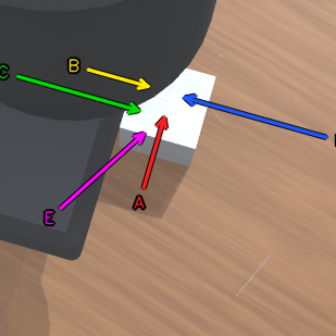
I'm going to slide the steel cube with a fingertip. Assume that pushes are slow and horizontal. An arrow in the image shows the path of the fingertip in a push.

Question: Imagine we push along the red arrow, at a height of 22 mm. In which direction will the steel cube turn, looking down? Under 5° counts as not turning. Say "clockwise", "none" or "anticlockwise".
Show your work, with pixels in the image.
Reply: The push goes from [143, 187] to [164, 118].
In the image, it goes mostly up.
The center of mass is at [165, 112]. Projected to the push's height, it's at [167, 105].
The push's line passes through the center of mass.
Pushing up, through the center of mass, slides it with almost no turn.
Answer: none
